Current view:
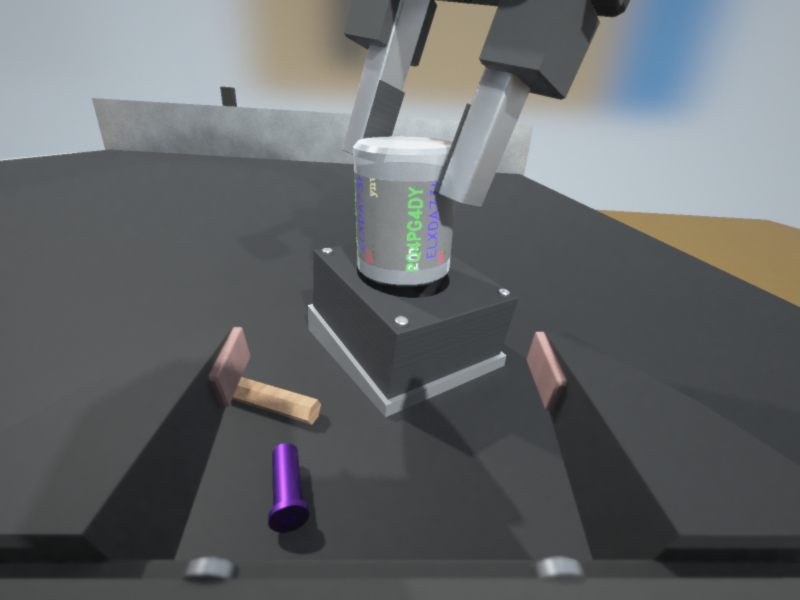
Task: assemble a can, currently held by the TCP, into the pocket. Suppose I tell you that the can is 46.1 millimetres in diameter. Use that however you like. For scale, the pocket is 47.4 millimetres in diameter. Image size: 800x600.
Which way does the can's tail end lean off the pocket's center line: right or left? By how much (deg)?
left, 5.9°
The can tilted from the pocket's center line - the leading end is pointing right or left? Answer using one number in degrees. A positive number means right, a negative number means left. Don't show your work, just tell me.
5.9
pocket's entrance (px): (403,273)
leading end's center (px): (403,267)
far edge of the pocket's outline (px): (406,254)
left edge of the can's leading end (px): (362,265)
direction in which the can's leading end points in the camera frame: [-0.02, 0.87, 0.49]
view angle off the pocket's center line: 63.1°
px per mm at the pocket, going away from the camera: 0.9
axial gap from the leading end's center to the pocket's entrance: 2.4 mm
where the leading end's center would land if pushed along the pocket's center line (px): (402,271)
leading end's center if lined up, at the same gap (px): (404,269)
